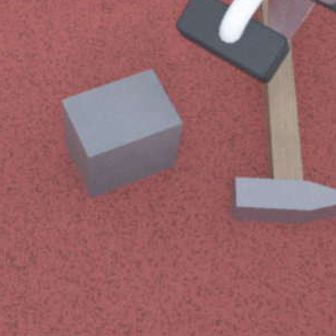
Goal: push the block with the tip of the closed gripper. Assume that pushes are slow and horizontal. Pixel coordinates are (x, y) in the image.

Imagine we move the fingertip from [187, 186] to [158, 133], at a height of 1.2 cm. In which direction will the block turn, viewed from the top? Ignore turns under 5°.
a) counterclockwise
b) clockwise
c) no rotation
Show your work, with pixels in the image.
In the image, it goes mostly up.
The center of mass is at [120, 134]. Projected to the push's height, it's at [119, 149].
The push's line passes right of the center of mass.
Pushing up, right of the center of mass, turns it counterclockwise.
Answer: a
